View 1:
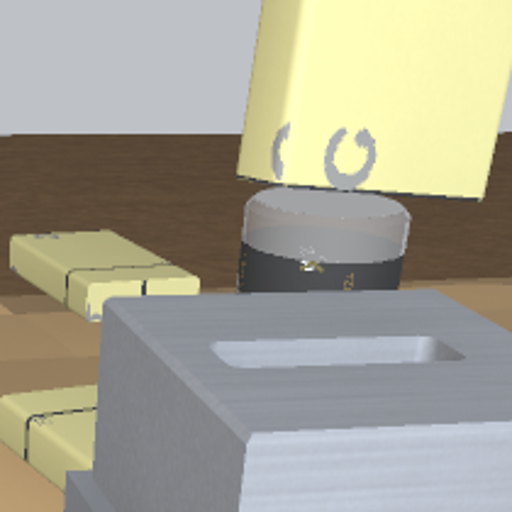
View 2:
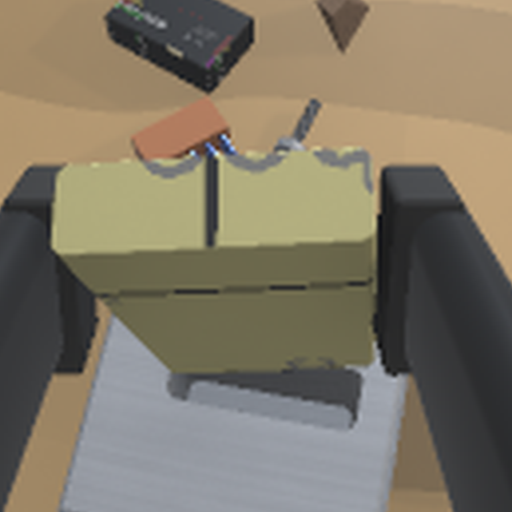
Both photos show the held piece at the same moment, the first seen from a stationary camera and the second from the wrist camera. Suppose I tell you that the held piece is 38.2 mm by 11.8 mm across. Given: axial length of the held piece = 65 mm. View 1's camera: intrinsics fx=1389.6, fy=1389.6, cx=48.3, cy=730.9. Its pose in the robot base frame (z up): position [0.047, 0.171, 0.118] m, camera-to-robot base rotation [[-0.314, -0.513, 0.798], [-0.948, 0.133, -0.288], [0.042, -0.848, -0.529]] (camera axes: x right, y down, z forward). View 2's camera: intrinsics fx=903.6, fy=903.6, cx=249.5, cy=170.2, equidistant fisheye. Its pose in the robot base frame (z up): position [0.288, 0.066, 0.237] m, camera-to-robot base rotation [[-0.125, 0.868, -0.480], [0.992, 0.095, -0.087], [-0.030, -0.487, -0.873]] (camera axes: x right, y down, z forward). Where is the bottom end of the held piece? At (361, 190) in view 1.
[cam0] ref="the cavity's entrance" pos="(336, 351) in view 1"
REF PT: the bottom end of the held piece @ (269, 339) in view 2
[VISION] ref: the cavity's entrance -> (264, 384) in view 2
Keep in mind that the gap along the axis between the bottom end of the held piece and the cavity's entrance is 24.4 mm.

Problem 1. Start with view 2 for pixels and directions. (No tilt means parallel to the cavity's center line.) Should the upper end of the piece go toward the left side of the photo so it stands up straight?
No

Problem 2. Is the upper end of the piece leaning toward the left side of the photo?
Yes

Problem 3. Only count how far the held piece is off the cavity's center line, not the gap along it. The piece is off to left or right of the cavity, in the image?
Right

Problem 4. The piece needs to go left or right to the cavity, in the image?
Left

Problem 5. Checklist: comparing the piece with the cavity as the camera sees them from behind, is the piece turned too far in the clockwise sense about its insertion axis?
No

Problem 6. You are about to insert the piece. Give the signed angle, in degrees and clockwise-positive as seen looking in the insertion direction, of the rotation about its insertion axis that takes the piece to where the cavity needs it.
+12°

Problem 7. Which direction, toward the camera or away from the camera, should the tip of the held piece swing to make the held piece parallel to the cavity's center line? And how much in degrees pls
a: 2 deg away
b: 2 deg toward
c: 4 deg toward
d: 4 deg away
c

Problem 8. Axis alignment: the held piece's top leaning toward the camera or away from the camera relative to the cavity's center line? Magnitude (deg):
4 deg toward
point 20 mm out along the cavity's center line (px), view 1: (356, 218)
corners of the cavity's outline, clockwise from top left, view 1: (202, 342), (431, 335), (471, 360), (231, 368)
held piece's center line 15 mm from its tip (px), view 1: (382, 77)
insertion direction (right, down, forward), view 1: [-0.04, 0.85, 0.53]
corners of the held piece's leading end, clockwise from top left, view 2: (167, 312), (372, 303), (375, 366), (166, 374)
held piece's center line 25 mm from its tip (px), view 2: (252, 300)
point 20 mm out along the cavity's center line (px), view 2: (263, 356)
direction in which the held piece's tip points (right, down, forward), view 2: [0.13, 0.42, 0.90]
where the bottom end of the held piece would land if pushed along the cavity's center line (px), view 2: (270, 376)
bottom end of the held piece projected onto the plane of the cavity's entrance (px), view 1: (336, 355)

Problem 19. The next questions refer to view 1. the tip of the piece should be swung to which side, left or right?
right

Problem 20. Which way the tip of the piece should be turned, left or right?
It should be turned to the right.
